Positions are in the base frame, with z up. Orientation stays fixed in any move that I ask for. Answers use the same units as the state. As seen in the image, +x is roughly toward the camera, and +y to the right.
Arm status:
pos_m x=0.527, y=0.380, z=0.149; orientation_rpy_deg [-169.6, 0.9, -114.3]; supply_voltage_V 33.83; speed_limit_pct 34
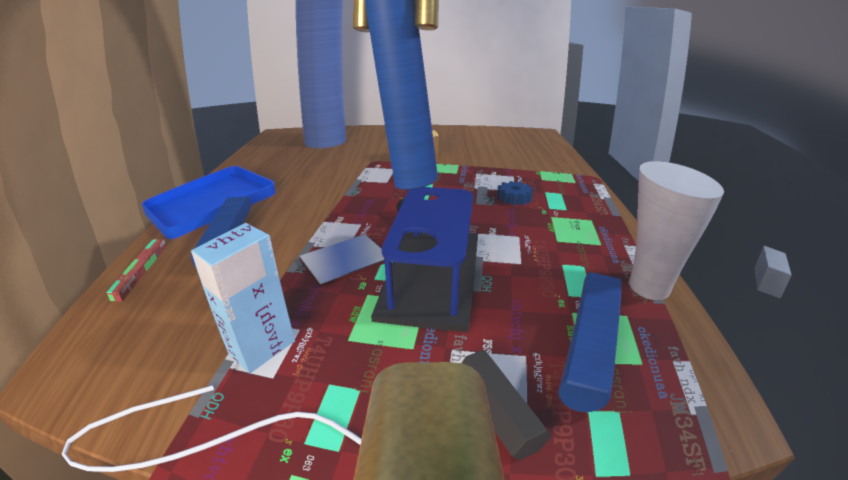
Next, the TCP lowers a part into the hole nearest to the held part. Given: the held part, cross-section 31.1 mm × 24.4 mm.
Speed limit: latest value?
34%
